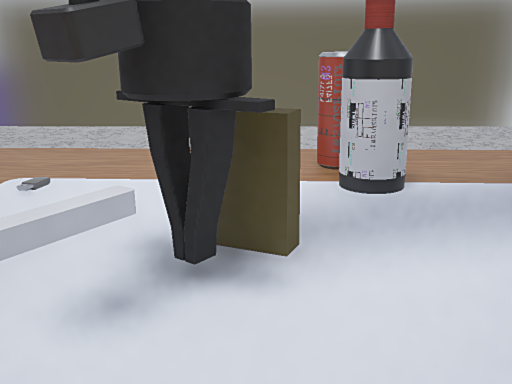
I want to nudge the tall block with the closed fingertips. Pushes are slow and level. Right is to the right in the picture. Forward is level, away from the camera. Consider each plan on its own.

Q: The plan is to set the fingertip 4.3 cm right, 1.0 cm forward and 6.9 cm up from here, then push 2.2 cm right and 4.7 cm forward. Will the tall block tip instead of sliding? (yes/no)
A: yes

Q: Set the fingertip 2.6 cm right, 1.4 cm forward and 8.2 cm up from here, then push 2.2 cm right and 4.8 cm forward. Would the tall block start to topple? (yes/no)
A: yes
